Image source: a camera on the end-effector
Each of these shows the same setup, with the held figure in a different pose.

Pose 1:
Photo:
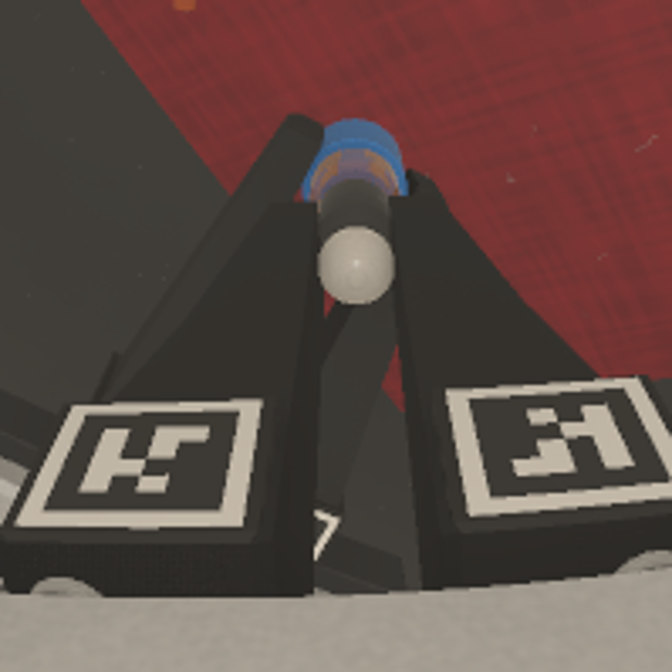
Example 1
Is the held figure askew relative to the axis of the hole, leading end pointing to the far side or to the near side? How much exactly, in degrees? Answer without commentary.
0°

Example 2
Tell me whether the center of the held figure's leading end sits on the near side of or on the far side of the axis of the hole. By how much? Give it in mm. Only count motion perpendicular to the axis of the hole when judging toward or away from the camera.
0.0 mm

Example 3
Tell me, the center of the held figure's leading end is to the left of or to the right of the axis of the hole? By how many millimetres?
0.0 mm

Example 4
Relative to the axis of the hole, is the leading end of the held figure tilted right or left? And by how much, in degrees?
0°

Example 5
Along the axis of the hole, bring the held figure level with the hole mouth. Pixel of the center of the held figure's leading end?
x=354, y=205

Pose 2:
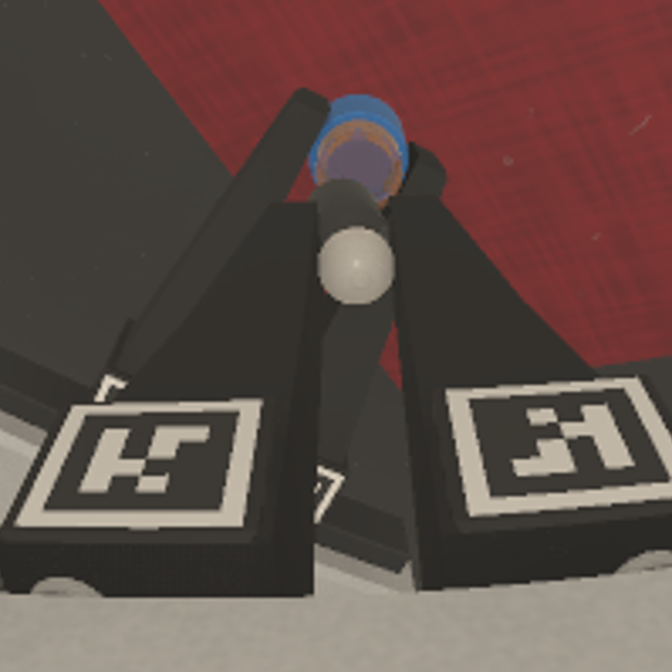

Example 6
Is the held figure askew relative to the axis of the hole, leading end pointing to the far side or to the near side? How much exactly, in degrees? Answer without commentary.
0°

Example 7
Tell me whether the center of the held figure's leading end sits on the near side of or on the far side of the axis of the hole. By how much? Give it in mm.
2.1 mm to the far side

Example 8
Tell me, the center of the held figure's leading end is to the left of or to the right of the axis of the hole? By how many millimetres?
3.2 mm left

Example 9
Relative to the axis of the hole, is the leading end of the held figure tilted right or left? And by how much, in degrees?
6° left

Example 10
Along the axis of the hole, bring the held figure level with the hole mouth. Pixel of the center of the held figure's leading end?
x=341, y=185

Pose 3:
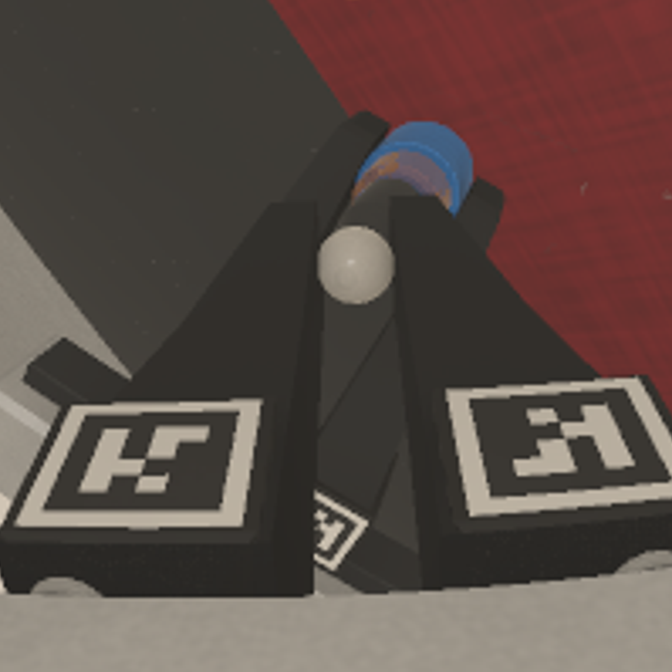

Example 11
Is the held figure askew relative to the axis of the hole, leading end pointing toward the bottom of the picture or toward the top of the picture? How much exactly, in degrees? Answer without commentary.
0°

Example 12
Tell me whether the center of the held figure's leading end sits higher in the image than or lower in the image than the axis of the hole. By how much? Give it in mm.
0.0 mm

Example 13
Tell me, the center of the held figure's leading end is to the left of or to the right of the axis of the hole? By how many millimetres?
0.1 mm left

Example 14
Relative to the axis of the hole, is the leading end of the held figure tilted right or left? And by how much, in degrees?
0°

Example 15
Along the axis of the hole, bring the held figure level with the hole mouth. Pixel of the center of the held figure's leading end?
x=395, y=209

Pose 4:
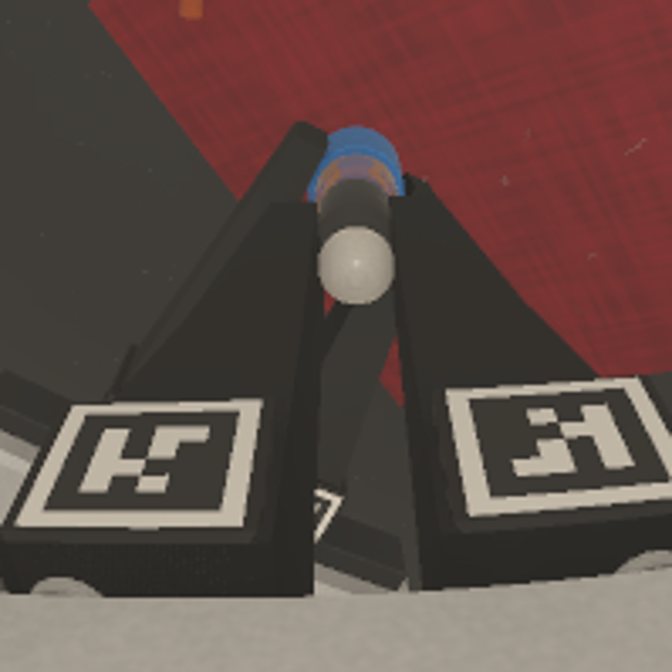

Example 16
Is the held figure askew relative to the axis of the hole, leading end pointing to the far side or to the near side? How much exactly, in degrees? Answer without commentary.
0°

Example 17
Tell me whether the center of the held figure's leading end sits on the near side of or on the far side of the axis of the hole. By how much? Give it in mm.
4.7 mm to the near side

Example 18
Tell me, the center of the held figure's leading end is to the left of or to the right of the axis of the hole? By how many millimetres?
0.3 mm left

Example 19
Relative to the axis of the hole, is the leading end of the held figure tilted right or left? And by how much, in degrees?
0°

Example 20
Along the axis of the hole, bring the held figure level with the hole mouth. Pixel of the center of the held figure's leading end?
x=354, y=182

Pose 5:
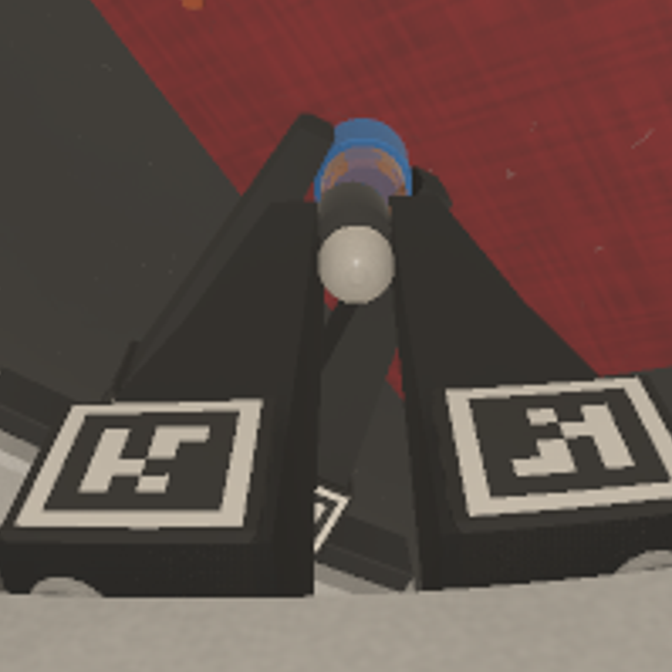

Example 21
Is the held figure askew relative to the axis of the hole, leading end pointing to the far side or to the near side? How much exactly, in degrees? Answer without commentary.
2° to the far side

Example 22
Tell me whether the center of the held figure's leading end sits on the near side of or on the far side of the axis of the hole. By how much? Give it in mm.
1.8 mm to the near side

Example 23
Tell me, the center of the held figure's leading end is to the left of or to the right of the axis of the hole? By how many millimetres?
2.1 mm left

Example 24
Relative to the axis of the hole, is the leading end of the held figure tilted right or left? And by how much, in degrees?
1° left

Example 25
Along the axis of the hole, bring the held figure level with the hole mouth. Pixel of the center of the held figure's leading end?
x=351, y=191

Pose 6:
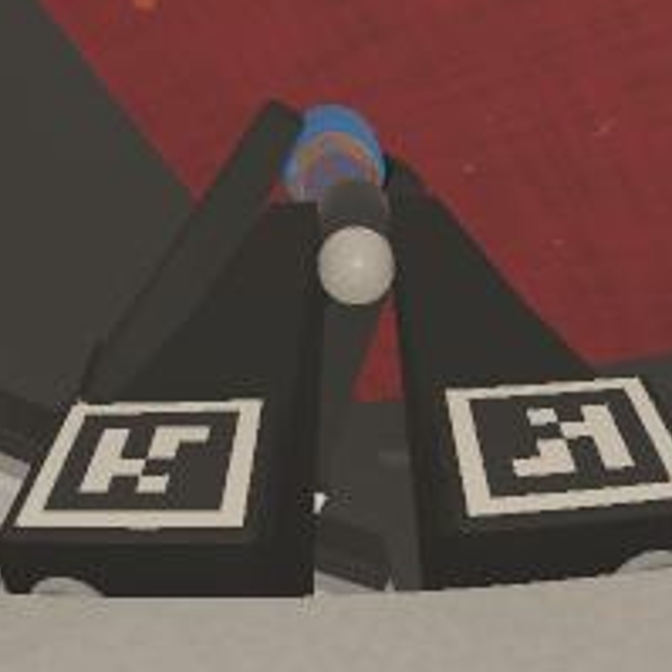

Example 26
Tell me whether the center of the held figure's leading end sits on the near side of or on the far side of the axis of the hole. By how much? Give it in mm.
1.8 mm to the far side

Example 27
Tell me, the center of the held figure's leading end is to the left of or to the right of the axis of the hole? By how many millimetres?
2.2 mm right

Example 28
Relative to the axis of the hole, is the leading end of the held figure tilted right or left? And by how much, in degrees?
4° right

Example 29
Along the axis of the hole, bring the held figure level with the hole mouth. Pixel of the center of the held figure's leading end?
x=350, y=194
